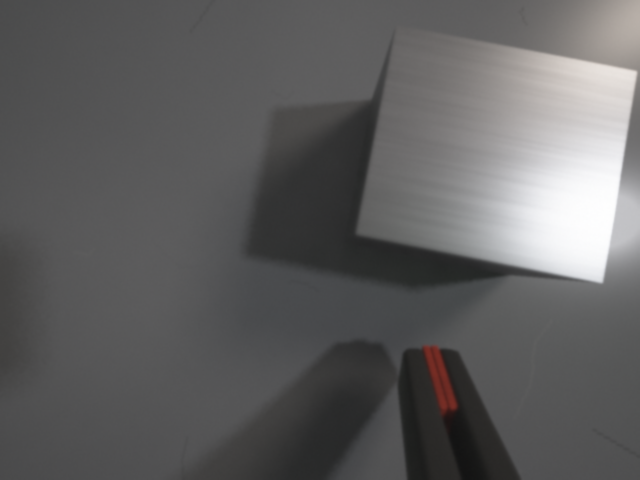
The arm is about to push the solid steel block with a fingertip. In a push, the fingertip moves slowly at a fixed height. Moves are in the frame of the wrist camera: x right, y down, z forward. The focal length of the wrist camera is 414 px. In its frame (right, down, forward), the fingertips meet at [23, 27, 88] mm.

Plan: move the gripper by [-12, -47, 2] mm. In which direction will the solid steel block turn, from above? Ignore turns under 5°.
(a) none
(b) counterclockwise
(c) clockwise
c
